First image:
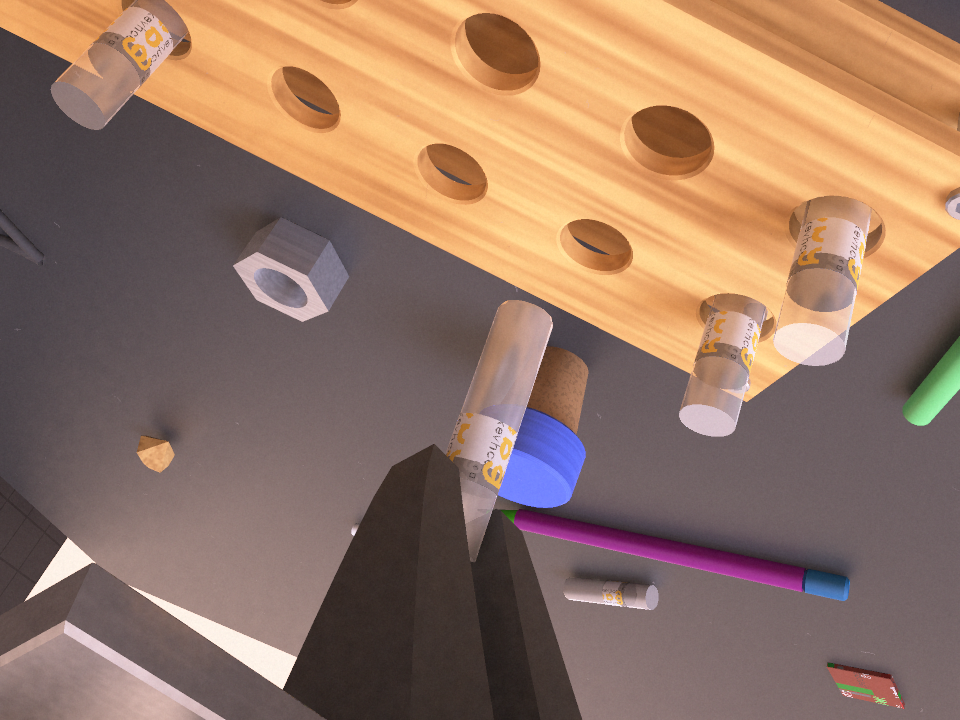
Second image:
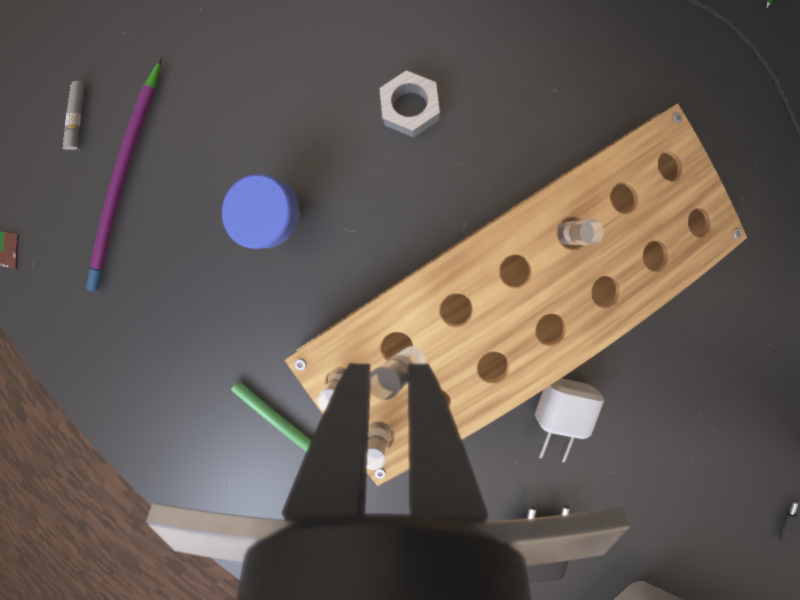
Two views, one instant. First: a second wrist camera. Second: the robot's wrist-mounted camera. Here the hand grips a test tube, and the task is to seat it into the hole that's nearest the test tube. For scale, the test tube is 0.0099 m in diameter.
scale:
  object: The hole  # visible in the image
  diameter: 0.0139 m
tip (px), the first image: [526, 313]
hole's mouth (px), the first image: [594, 247]
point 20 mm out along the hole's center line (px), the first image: [560, 329]
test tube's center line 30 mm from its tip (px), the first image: [470, 476]
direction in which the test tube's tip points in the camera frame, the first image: [0.32, -0.88, 0.34]
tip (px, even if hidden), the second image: [413, 358]
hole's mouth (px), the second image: [397, 347]
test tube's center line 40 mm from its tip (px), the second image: [385, 381]
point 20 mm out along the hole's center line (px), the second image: [393, 359]
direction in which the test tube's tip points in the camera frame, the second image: [0.23, -0.04, 0.97]
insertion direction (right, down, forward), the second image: [0.06, -0.13, 0.99]
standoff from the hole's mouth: 22 mm
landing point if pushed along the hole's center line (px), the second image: [414, 345]
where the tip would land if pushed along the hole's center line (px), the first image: [567, 221]
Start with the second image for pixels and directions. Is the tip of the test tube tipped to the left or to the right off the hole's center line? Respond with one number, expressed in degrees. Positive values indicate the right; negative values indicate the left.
10
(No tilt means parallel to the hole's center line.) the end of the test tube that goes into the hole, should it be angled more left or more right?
left
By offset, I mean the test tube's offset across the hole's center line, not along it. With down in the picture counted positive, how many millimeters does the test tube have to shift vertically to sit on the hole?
1 mm
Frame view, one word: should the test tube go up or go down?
down
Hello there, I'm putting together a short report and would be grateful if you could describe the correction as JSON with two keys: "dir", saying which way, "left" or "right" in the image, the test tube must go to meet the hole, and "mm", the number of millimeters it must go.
{"dir": "left", "mm": 8}
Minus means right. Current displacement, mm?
-8 mm
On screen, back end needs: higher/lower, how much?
Lower, 5°
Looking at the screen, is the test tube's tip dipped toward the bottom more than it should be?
Yes
